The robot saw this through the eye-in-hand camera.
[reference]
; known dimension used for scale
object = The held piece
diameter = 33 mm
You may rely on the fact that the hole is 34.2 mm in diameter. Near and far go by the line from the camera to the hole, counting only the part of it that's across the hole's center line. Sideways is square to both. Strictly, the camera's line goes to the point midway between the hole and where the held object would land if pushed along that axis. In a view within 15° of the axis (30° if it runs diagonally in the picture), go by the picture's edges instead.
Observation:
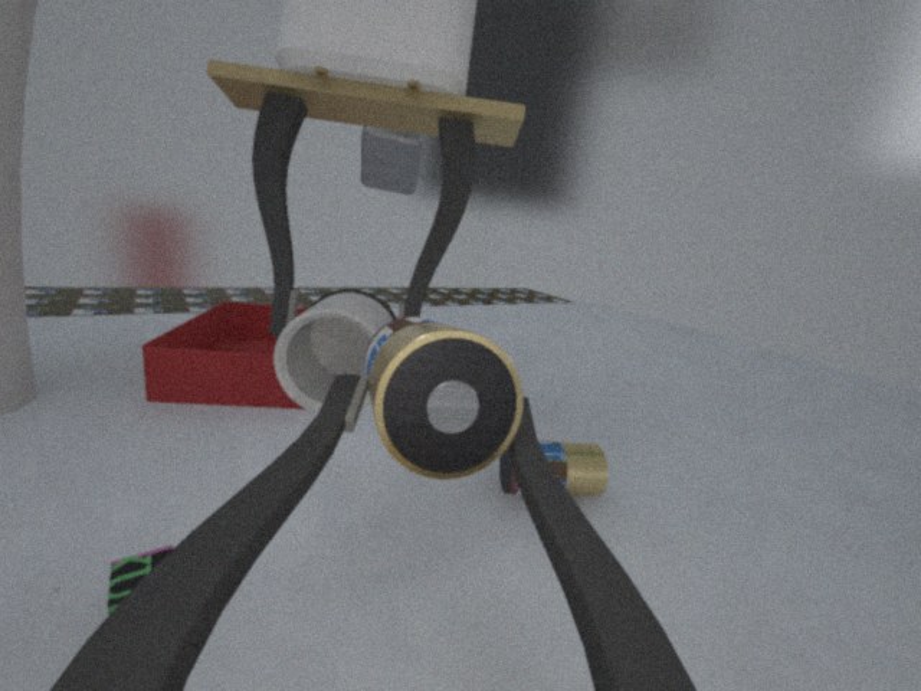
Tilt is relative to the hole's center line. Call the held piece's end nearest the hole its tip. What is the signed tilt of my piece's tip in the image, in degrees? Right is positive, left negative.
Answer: -7°
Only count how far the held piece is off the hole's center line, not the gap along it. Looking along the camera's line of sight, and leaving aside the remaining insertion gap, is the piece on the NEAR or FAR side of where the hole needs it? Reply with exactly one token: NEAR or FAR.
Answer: NEAR
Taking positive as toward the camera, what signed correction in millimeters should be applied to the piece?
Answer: -16.2 mm
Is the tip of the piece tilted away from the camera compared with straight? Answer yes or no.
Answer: yes
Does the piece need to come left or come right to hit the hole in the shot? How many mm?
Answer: Left, 24.9 mm
